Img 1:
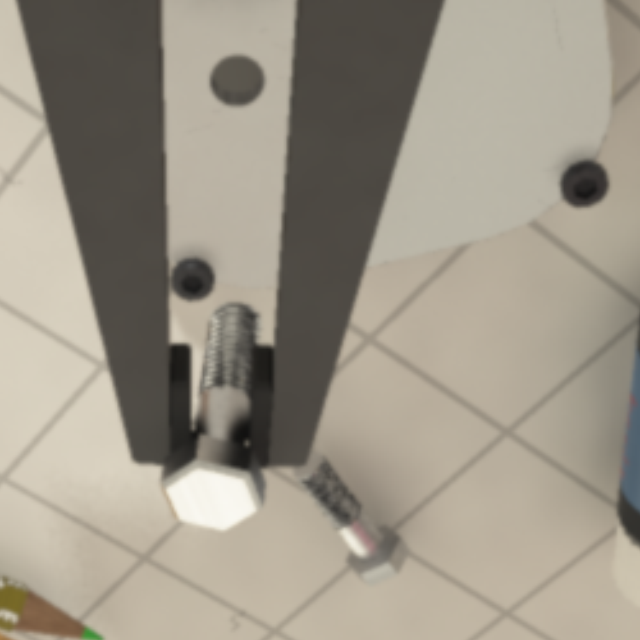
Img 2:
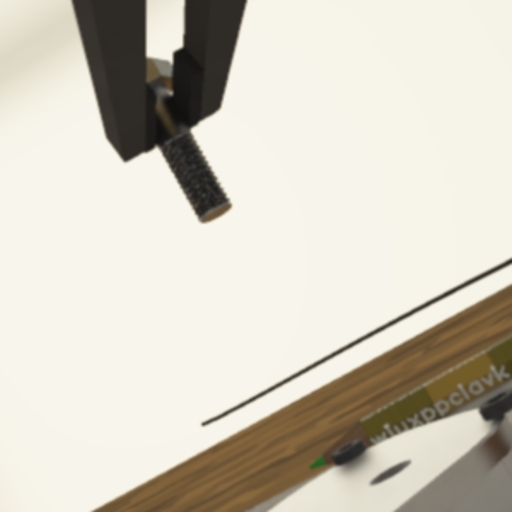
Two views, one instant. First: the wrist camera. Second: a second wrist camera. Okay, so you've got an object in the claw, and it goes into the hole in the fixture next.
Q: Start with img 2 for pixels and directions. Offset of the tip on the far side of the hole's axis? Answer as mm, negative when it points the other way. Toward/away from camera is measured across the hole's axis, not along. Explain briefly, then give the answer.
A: Img 2: tip at [216, 214], hole at [390, 472]
Img 1: tip at [236, 320], hole at [237, 81]
Let g be the gap along the axis, d the offset away from img 2's camera, and s the offset to the right in img 2
s ≈ -1.7 mm
In img 2 it looks 45.2 mm out along the axis: 0.98 g + 0.18 d = 45.2
In img 1 it looks 24.8 mm out along the axis: 0.46 g + 0.84 d - 0.29 s = 24.8
Solving: g = 45.4 mm, d = 4.1 mm
Answer: 4.1
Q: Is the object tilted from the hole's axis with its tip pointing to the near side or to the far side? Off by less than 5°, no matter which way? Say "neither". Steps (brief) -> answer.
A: If it were straight, the object would be seen about 95° from end-on
It's seen about 104° from end-on
Its tail end leans 104 - 95 = 9° to the far side, so its tip points to the near side
Answer: near side
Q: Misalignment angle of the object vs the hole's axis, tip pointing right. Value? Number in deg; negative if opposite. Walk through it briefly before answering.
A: Tip at [216, 214]
10 mm back along its center line: [185, 159]
If it were straight, that would be at [182, 158]
The difference has a component of 2.6 px right
At about 6.56 px/mm, that's 2.6 / 6.56 = 0.4 mm
Its tail end leans asin(0.4 / 10) = 2° that way, so its tip points left
Answer: -2
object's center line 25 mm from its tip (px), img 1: [212, 491]
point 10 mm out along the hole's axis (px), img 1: [236, 120]
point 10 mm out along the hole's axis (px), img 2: [352, 412]
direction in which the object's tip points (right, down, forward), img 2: [0.45, 0.86, -0.25]
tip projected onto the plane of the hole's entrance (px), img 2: [377, 473]
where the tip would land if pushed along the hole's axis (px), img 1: [238, 114]
